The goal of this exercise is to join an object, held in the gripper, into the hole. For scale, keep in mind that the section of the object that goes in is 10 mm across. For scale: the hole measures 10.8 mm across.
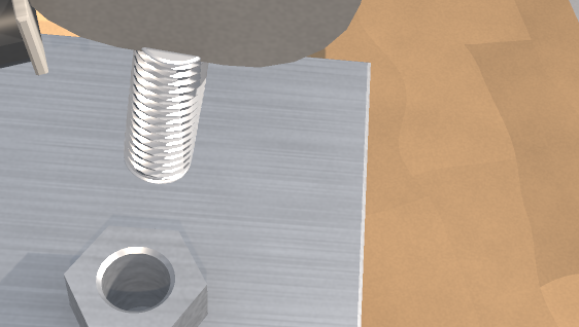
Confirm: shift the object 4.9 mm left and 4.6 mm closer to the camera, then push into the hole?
No. Tilt the object's top 7.4° left, pivoting on its bottom. Then make that move, and guide it straight in.
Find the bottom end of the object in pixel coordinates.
[157, 158]
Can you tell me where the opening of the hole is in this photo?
[135, 279]
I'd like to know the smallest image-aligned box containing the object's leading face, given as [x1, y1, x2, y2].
[123, 133, 190, 185]
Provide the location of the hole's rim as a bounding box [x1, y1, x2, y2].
[101, 250, 170, 308]
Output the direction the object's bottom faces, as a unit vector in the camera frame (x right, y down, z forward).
[-0.23, 0.58, 0.78]
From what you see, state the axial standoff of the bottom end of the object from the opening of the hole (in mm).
25.4
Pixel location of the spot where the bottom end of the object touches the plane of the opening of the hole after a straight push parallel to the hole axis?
[164, 251]
